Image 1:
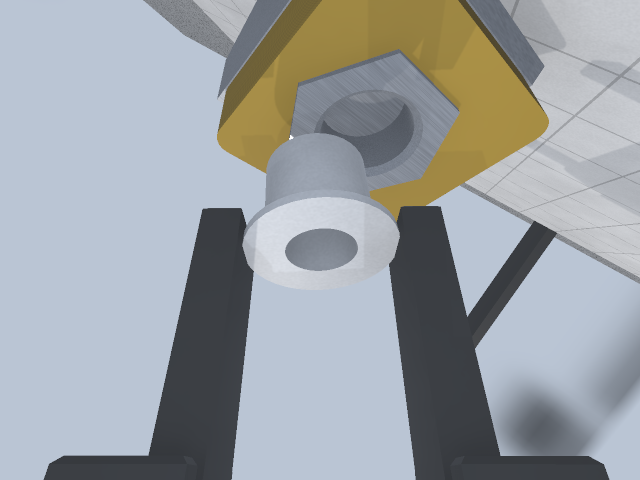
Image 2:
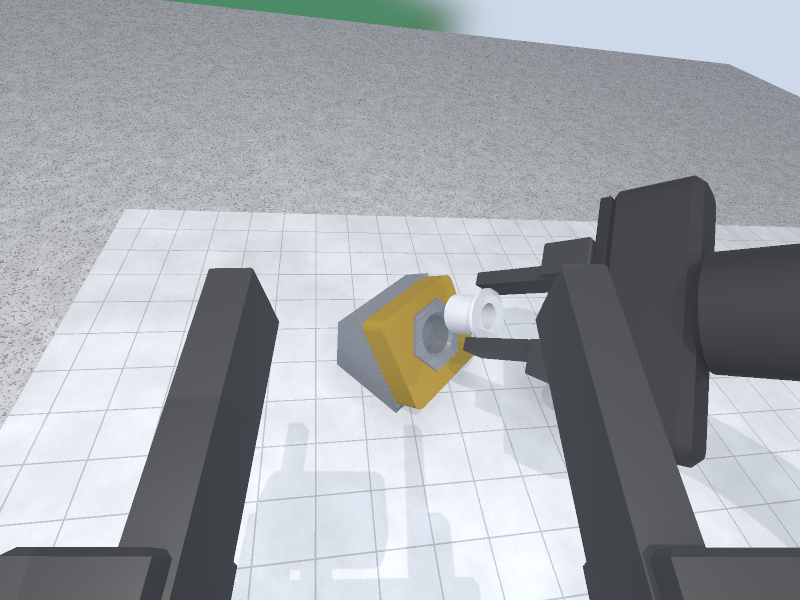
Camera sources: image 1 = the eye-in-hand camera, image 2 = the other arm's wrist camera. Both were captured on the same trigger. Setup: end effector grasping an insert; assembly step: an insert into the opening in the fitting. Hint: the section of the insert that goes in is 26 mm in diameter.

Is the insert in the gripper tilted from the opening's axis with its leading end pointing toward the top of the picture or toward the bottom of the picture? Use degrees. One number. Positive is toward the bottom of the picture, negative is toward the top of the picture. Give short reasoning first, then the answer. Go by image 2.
Leading end at (456, 313)
20 mm back along its center line: (481, 315)
If it were straight, that would be at (481, 314)
The difference has a component of 1.3 px toward the bottom of the picture
At about 1.57 px/mm, that's 1.3 / 1.57 = 0.8 mm
Its tail end leans asin(0.8 / 20) = 2° that way, so its leading end points toward the top of the picture
Answer: -2
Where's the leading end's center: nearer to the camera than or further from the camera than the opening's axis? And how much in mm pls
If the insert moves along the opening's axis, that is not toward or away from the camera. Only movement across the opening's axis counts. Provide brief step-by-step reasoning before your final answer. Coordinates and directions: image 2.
Image 2: leading end at (456, 313), opening at (437, 334)
Image 1: leading end at (315, 173), opening at (367, 138)
Let g be the gap along the axis, d the offset away from image 2's camera, and s the offset downward in image 2
s ≈ -14.7 mm
In image 2 it looks 11.5 mm out along the axis: 0.75 g + 0.66 d + 0.02 s = 11.5
In image 1 it looks 6.3 mm out along the axis: 0.65 g - 0.76 d - 0.04 s = 6.3
Solving: g = 12.7 mm, d = 3.4 mm
Answer: Further, 3.4 mm
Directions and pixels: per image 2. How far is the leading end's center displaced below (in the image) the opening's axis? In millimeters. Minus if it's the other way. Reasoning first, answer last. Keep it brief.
Leading end at (456, 313), opening at (437, 334)
Gap along the axis ≈ 12.8 mm
Pushed straight in, it lands at (442, 313)
Its miss has a component of 21.3 px toward the top of the picture
Scale that way ≈ 1.45 px/mm
Offset = 21.3 / 1.45 = 14.7 mm
Answer: -14.7
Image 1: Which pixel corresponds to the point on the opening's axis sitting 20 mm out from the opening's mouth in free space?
(375, 190)
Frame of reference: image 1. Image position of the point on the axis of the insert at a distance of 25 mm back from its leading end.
(321, 250)
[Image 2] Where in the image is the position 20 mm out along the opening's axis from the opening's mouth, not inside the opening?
(460, 336)
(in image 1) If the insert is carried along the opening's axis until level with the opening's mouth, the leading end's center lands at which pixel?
(314, 141)
